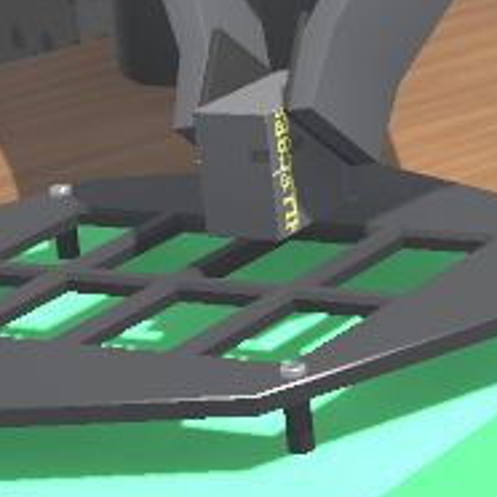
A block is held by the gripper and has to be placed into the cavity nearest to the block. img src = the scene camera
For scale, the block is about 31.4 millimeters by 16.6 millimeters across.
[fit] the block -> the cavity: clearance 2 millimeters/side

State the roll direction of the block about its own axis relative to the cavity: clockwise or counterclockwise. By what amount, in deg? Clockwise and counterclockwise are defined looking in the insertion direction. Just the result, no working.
0.0°
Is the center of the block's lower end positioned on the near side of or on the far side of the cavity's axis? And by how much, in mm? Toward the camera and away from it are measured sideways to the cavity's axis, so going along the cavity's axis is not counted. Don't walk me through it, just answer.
far side, 1 mm
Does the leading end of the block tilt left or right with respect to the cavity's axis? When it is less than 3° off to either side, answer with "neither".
neither
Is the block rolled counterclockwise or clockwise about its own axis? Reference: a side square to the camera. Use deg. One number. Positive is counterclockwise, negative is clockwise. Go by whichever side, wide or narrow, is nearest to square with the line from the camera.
-33.5
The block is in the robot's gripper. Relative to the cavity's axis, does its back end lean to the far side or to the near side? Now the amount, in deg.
0.0°
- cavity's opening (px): (286,251)
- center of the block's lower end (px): (285,216)
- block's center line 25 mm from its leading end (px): (272,92)
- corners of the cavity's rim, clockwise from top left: (193,274), (289,222), (376,228), (283,281)
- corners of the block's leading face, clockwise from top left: (207,236), (291,192), (362,196), (279,241)
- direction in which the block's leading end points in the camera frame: [0.10, 0.93, 0.36]
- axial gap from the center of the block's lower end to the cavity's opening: 7 mm
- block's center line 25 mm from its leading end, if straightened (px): (272,92)
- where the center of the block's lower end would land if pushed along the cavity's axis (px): (289,249)
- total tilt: 0.1°
